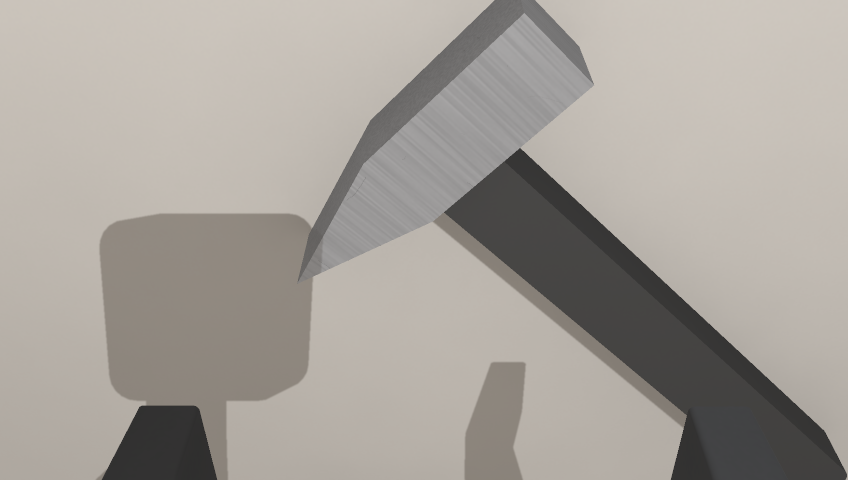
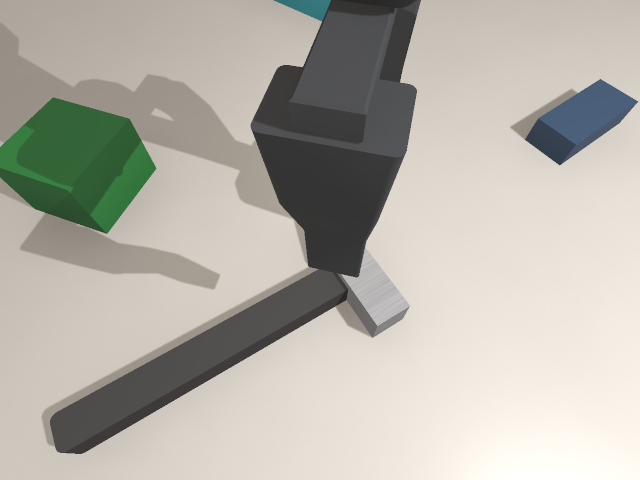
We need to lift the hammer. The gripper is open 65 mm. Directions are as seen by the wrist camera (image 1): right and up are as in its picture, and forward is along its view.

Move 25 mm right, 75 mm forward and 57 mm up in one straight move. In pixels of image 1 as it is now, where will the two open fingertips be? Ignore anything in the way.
[403, 121] and [682, 119]

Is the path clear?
No.

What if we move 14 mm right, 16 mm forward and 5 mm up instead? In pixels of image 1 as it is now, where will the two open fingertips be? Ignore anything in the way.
[321, 391] and [733, 392]
